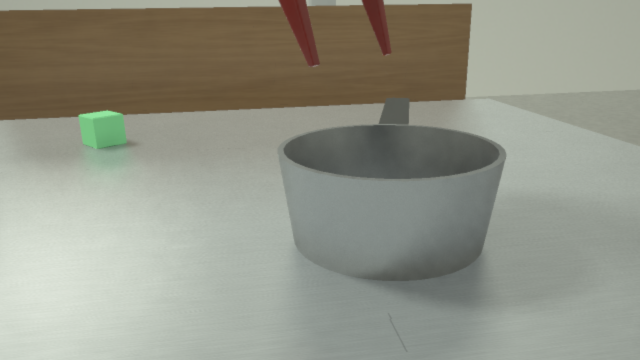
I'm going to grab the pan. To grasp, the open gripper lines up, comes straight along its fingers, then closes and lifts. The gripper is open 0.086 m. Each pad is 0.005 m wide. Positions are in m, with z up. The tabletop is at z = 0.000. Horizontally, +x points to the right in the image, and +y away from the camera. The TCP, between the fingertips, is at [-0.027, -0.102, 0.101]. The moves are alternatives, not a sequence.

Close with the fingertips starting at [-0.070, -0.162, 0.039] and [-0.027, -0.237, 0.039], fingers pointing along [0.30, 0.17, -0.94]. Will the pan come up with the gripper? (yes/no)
no

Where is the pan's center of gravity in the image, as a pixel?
[388, 195]

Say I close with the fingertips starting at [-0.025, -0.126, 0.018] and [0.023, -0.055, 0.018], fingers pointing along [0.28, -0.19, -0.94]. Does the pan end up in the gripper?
No.
